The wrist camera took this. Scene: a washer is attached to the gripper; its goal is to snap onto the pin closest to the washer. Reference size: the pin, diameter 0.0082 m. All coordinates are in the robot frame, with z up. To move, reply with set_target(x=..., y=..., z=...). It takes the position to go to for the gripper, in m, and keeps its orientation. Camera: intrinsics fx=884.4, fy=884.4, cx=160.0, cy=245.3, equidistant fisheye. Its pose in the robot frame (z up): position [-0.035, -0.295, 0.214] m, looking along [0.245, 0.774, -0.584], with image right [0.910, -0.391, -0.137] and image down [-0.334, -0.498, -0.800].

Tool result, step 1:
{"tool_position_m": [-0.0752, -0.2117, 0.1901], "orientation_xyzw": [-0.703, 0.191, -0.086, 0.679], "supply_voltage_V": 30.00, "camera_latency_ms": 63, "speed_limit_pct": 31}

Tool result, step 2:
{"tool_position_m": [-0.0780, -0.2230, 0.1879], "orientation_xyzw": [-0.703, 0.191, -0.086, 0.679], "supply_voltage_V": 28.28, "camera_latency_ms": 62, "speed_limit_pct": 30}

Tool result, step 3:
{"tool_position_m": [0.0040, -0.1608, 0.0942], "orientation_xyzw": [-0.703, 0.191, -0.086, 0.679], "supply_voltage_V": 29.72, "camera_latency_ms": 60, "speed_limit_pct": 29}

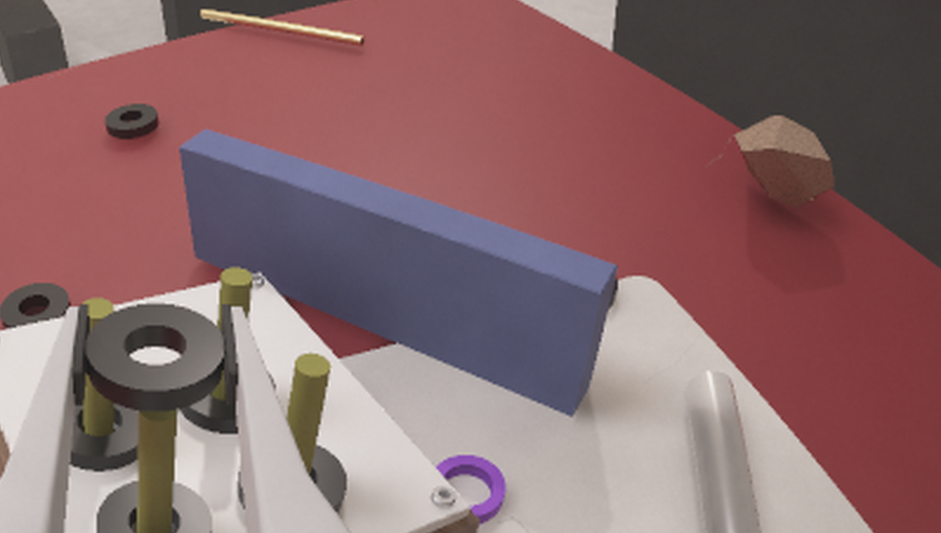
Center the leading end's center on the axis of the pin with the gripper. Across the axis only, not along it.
set_target(x=0.0045, y=-0.1617, z=0.0941)

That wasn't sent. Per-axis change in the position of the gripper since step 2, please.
[0.0820, 0.0622, -0.0937]

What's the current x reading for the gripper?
0.0040 m
